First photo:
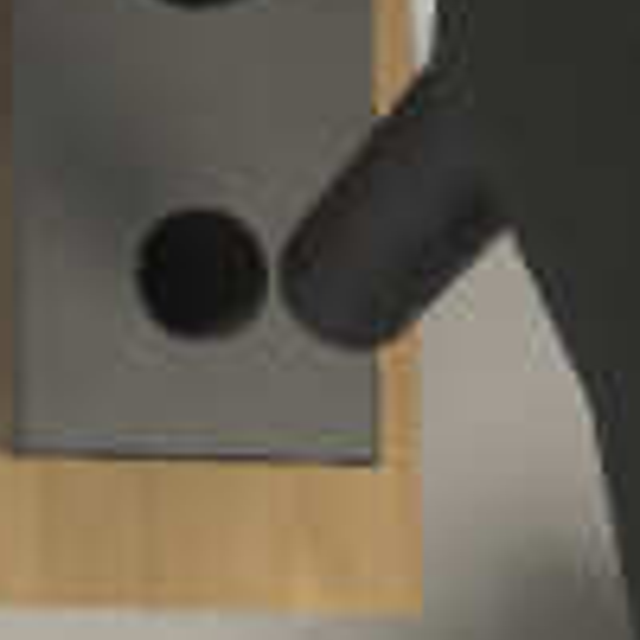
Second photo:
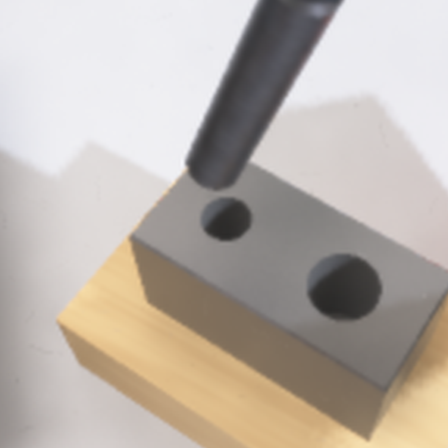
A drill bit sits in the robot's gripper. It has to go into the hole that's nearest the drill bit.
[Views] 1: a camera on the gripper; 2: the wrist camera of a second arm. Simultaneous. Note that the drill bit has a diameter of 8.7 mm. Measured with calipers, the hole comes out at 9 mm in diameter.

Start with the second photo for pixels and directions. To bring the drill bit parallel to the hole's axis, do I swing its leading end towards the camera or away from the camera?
Towards
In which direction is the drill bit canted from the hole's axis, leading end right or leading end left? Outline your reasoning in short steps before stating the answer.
Leading end at (211, 167)
30 mm back along its center line: (271, 53)
If it were straight, that would be at (198, 30)
The difference has a component of 70.8 px right
At about 8.13 px/mm, that's 70.8 / 8.13 = 8.7 mm
Its back end leans asin(8.7 / 30) = 17° that way, so its leading end points left
Answer: Left
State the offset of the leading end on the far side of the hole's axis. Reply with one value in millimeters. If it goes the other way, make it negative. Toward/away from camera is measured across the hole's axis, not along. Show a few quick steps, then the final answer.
The second photo: leading end at (211, 167), hole at (226, 218)
The first photo: leading end at (346, 283), hole at (202, 275)
Let g be the gap along the axis, d the offset away from the second photo's camera, and s the offset to the right in the second photo
s ≈ -1.6 mm
In the second photo it looks 8.0 mm out along the axis: 0.51 g + 0.86 d + 0.01 s = 8.0
In the first photo it looks 8.5 mm out along the axis: 0.3 g - 0.68 d - 0.67 s = 8.5
Solving: g = 19.6 mm, d = -2.3 mm
Answer: -2.3
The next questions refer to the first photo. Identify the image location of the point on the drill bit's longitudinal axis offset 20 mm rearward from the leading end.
(431, 189)
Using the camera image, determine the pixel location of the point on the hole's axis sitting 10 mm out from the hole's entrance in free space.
(251, 280)
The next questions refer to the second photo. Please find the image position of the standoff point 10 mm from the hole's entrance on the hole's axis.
(223, 187)
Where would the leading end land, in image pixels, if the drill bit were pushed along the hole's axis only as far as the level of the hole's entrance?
(218, 231)
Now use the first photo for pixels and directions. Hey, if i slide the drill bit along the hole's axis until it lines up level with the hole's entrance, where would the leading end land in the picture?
(243, 272)
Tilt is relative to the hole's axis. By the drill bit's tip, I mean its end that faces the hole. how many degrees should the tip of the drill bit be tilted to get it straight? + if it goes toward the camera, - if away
+7°
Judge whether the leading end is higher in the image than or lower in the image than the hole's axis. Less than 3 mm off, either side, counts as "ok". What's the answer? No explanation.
ok
